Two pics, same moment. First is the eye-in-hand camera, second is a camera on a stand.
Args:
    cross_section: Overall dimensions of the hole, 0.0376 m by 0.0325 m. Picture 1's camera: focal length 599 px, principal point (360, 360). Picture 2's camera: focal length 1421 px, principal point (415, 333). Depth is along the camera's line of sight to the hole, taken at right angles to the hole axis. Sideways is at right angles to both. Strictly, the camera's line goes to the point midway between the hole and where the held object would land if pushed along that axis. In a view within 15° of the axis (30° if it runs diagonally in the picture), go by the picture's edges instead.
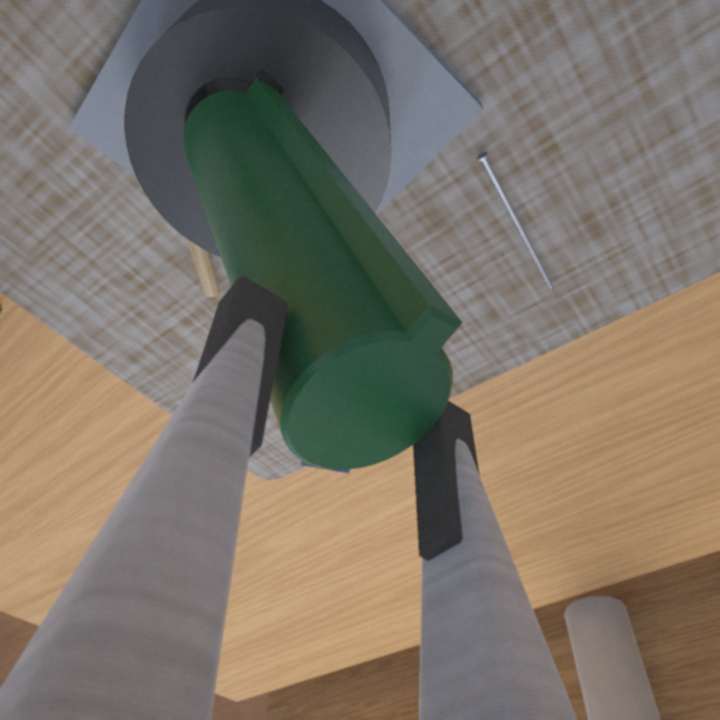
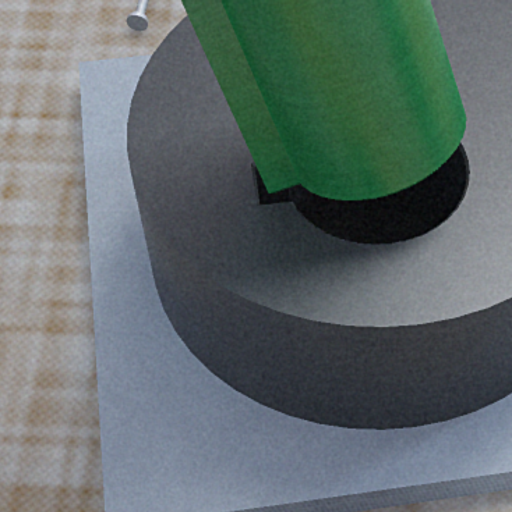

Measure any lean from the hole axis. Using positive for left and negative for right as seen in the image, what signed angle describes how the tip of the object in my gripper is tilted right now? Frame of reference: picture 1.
17°
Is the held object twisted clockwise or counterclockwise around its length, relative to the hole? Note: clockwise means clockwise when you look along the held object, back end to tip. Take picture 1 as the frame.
counterclockwise
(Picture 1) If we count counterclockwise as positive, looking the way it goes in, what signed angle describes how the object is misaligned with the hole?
4°
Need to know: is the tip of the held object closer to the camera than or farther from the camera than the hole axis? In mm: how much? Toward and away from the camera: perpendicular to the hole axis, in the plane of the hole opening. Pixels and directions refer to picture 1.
farther, 1 mm
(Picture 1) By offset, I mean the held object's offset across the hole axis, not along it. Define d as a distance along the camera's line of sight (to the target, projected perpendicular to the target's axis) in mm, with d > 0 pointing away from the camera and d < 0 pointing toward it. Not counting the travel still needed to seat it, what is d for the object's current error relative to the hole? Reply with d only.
1
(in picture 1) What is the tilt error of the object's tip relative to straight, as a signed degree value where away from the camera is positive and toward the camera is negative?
+12°
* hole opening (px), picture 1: (234, 130)
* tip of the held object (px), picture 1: (232, 140)
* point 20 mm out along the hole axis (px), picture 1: (223, 155)
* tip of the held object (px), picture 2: (380, 144)
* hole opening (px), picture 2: (376, 169)
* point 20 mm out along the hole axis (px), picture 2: (376, 92)
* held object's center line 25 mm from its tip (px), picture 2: (336, 26)
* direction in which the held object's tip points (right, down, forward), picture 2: [0.27, 0.68, 0.68]
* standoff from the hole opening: 6 mm
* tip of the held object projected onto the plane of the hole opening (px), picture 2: (380, 165)
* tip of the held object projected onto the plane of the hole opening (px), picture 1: (235, 134)
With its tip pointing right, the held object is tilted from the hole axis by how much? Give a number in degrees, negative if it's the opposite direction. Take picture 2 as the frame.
+17
